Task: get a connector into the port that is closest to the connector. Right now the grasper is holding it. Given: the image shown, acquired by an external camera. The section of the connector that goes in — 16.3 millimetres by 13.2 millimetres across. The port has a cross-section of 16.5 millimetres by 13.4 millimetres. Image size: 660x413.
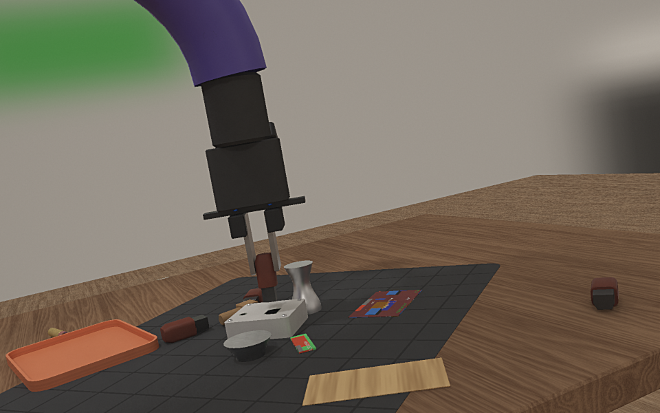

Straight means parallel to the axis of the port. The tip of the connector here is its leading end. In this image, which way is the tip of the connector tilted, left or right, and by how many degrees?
Left, 2 degrees

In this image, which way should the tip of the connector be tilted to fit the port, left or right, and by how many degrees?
Right, 2 degrees

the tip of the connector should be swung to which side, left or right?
right
